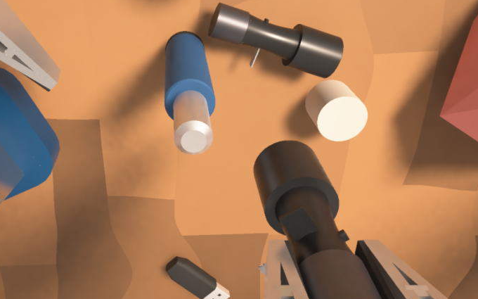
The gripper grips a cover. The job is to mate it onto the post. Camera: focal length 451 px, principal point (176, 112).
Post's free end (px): (193, 141)
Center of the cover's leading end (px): (285, 167)
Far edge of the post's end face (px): (197, 152)
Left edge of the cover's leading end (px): (253, 175)
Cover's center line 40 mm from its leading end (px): (326, 269)
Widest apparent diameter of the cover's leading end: 65 px
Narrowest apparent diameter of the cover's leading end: 54 px
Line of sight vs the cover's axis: 35 degrees
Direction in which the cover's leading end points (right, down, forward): [0.00, -0.43, 0.90]
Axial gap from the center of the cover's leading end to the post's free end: 2.2 mm
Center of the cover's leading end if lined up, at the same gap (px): (194, 145)

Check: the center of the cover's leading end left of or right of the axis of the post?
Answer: Right

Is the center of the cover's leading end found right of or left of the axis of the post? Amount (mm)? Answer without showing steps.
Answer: Right, 23.6 mm

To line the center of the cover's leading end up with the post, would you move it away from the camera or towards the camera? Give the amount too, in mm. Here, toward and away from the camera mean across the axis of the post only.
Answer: Towards, 15.2 mm

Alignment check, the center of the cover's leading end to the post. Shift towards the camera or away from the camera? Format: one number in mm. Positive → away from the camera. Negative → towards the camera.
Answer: -15.2

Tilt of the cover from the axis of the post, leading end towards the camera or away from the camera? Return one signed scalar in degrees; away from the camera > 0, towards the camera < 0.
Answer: 0

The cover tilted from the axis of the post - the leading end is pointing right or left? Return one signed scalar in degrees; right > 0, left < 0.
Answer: 1
